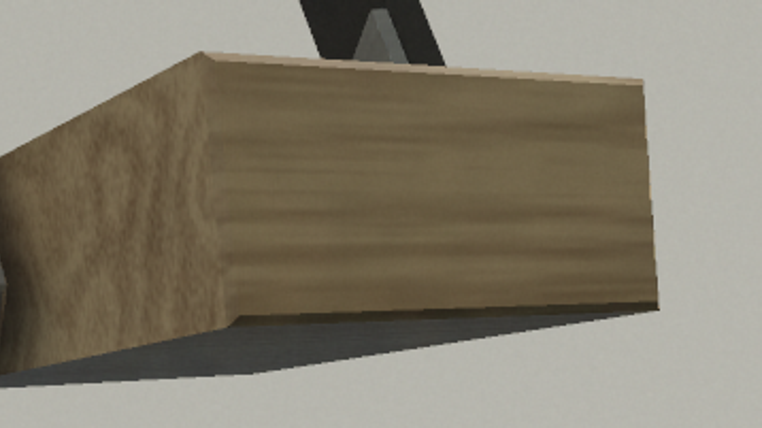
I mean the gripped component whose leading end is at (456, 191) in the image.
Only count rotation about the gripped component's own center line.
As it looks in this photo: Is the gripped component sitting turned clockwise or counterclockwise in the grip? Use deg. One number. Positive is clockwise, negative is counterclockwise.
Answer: 4

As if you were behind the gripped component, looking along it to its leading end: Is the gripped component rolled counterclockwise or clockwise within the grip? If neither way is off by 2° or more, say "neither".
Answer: counterclockwise
